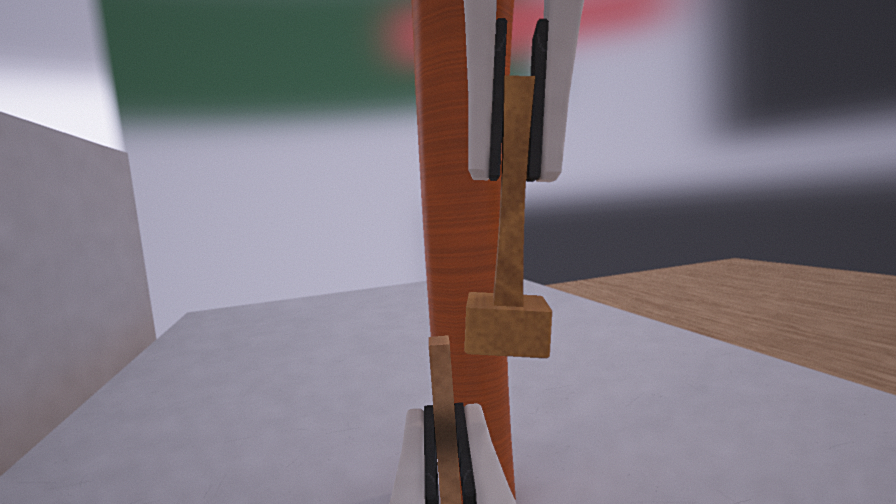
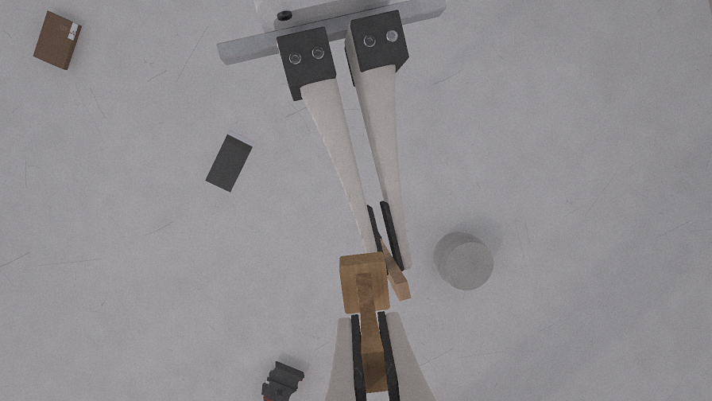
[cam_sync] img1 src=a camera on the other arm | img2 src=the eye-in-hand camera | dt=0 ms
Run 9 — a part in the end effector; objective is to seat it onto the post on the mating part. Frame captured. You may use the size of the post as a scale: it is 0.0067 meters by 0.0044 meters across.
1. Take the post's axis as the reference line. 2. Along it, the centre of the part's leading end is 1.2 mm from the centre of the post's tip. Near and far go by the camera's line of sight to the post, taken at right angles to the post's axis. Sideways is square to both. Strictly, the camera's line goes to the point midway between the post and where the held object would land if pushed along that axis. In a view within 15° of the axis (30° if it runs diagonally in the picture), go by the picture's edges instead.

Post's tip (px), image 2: (403, 291)
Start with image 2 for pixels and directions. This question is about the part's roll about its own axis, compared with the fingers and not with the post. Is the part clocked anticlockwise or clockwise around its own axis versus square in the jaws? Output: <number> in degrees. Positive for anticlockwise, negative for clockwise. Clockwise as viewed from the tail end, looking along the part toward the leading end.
0
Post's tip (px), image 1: (438, 340)
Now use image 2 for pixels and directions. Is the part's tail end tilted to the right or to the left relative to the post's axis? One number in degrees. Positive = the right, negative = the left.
-6
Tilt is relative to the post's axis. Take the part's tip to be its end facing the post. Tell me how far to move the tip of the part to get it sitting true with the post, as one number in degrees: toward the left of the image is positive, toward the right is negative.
6°
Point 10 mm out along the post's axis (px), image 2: (410, 304)
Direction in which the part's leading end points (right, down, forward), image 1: [-0.04, 1.00, 0.09]
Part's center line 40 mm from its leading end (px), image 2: (371, 347)
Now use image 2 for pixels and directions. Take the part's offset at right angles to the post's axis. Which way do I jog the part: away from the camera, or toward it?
away
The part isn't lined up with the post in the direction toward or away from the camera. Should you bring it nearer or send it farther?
Farther
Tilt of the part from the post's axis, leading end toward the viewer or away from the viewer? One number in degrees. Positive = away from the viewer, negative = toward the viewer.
0
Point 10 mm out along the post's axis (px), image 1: (435, 294)
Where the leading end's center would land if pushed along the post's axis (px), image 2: (363, 275)
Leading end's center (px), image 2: (363, 276)
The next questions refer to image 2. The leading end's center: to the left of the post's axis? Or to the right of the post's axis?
Left
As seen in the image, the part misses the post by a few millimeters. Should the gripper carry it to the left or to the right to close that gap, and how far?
To the right, 10.5 mm
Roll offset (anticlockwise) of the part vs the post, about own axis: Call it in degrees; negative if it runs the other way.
-6
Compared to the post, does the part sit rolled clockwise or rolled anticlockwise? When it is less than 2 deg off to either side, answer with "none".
Clockwise
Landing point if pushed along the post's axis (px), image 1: (505, 350)
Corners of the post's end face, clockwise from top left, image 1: (428, 337), (448, 335), (449, 344), (428, 345)
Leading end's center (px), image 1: (505, 344)
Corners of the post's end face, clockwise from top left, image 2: (395, 284), (407, 281), (411, 298), (399, 301)
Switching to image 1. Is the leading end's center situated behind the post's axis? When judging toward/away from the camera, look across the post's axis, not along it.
No
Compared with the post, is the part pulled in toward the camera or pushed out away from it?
Pulled in
